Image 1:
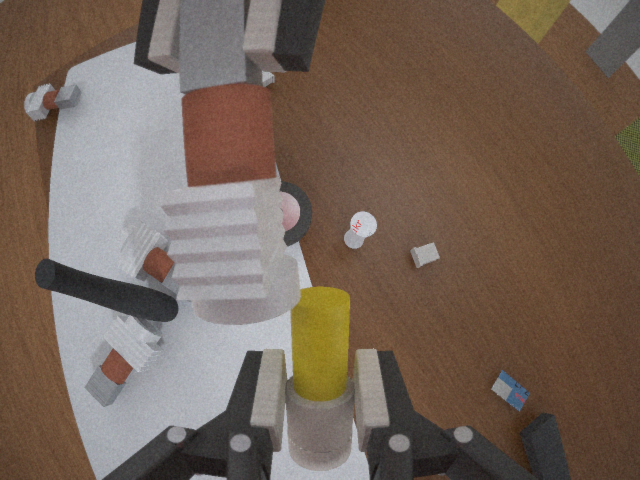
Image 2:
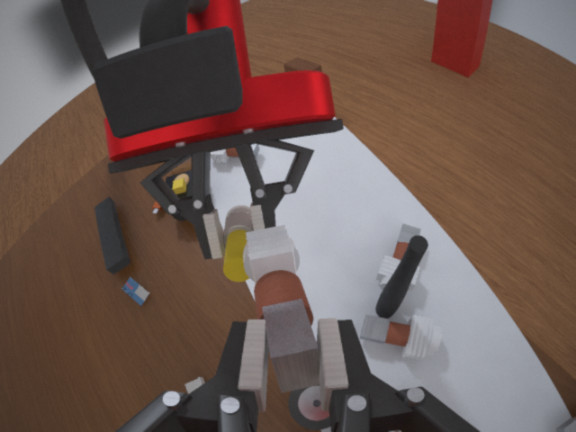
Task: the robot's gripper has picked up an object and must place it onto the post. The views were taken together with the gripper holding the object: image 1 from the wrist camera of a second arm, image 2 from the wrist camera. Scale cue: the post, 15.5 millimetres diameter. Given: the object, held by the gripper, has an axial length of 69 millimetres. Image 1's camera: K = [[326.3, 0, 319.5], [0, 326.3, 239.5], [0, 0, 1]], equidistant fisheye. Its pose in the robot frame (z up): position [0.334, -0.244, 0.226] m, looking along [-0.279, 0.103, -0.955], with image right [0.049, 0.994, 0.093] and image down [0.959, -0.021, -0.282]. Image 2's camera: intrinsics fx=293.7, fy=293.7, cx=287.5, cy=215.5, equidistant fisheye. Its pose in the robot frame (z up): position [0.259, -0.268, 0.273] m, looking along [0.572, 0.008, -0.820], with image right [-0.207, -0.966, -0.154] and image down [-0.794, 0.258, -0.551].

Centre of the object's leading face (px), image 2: (270, 254)
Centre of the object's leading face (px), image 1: (246, 300)
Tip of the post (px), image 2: (238, 270)
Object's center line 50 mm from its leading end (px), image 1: (225, 83)
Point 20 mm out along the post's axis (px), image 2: (237, 296)

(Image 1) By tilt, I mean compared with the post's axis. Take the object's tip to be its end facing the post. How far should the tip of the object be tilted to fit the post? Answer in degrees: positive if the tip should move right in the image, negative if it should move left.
-4°

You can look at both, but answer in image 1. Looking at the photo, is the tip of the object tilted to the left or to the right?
To the right.
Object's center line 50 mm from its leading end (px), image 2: (287, 328)
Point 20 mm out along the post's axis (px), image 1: (319, 219)

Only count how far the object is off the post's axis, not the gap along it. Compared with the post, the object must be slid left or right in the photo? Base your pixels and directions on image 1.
Right

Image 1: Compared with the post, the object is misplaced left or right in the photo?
Left
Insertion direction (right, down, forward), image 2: [-0.11, -0.44, 0.89]
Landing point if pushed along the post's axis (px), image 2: (269, 252)
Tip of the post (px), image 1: (319, 296)
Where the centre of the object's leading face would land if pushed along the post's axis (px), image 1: (247, 307)

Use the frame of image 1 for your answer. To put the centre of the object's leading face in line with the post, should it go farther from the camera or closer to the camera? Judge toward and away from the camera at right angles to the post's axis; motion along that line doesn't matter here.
Farther
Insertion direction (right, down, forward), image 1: [0.00, 0.98, 0.20]

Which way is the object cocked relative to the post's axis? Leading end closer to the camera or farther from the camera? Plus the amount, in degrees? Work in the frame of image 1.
Farther, 1 degree

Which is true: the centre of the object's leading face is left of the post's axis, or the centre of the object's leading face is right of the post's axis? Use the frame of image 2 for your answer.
Right
